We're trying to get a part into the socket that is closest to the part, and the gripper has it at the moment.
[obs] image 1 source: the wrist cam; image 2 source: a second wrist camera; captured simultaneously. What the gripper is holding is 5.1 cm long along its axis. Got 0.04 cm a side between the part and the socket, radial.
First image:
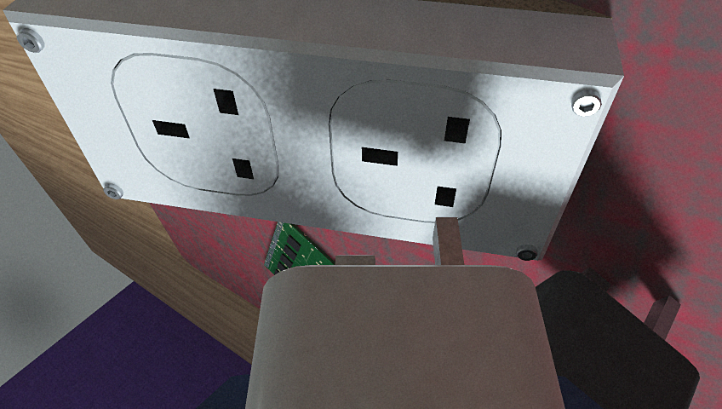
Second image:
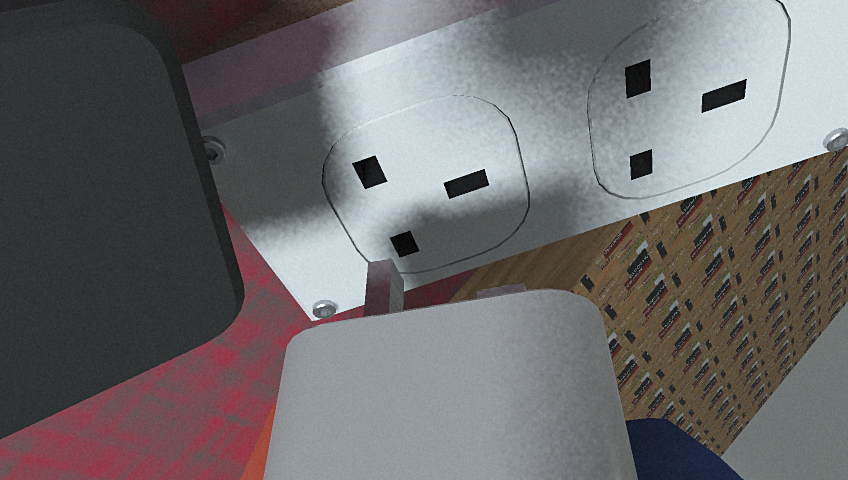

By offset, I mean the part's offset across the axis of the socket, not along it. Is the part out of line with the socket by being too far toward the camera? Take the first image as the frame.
No

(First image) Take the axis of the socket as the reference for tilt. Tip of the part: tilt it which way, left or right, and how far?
10.6° to the right

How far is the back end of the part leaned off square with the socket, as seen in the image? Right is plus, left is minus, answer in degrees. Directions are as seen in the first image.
10.6°
